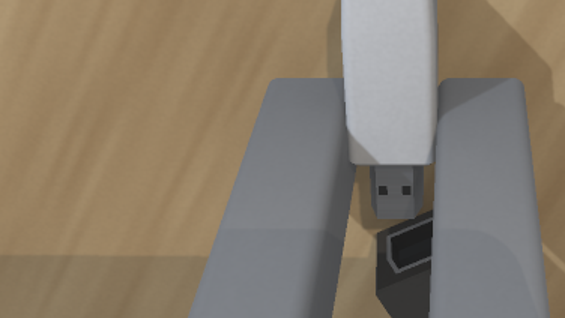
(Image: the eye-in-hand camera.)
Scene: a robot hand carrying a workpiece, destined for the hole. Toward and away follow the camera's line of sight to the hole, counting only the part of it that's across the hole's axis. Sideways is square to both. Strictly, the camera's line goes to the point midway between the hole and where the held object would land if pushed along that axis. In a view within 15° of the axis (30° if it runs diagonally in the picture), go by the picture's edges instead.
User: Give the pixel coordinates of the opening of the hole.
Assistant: (414, 245)
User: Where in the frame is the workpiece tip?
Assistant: (397, 203)
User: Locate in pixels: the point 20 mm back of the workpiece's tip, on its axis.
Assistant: (393, 96)
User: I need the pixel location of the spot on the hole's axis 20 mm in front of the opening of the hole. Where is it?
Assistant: (357, 155)
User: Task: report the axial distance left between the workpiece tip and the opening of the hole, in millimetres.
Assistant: 9.0
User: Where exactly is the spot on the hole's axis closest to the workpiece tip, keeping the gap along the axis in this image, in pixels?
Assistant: (389, 206)
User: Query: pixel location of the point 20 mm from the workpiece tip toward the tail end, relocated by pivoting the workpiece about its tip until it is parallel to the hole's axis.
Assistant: (337, 109)
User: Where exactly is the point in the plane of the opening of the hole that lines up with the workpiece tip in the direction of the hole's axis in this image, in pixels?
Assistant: (422, 242)
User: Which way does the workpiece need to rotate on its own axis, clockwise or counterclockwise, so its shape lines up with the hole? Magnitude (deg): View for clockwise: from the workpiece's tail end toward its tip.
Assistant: 5° counterclockwise
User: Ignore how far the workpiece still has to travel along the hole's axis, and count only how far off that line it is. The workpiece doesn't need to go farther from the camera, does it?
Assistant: Yes, it does.
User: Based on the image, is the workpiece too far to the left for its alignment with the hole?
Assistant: No
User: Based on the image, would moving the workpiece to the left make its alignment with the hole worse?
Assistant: No
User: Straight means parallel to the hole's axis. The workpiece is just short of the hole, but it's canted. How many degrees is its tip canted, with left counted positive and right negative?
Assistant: +23°
